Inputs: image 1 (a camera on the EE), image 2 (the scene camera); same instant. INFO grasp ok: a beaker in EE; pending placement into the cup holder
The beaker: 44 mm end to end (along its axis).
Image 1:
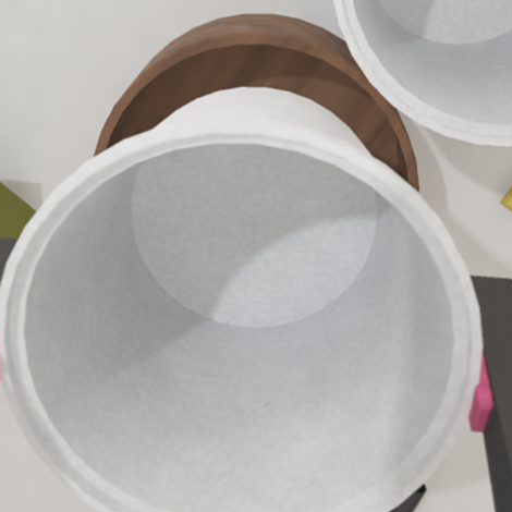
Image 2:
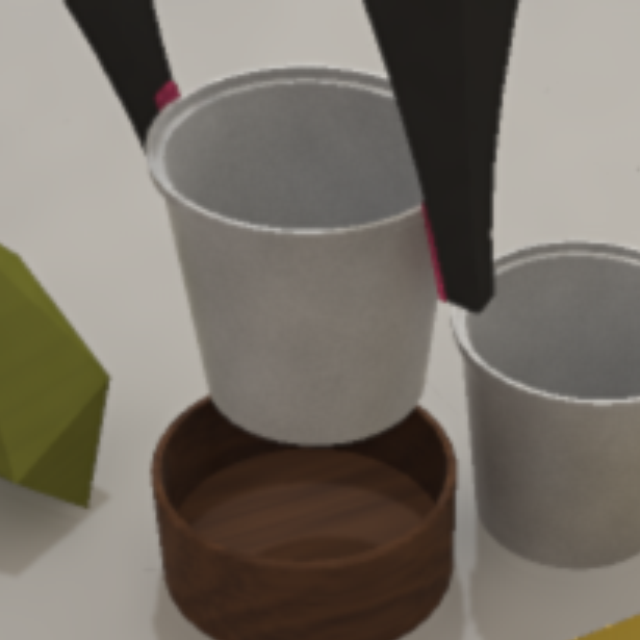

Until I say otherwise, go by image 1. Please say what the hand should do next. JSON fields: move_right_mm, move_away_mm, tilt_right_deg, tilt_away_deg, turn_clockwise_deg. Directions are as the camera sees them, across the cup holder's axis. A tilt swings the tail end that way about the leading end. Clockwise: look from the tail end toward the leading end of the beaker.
{"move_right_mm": -0.3, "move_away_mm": 3.8, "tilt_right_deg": 0, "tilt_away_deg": 0, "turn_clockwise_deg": 0}
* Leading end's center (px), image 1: (253, 215)
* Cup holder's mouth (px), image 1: (253, 200)
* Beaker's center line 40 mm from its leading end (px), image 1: (238, 341)
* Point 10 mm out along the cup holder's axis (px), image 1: (250, 221)
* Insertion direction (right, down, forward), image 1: [0.04, -0.39, 0.92]
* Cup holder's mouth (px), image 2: (304, 463)
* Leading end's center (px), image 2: (316, 375)
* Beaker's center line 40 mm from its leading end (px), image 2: (308, 169)
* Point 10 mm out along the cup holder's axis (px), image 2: (302, 420)
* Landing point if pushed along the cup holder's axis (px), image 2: (319, 453)
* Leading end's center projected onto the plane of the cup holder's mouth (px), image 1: (258, 179)
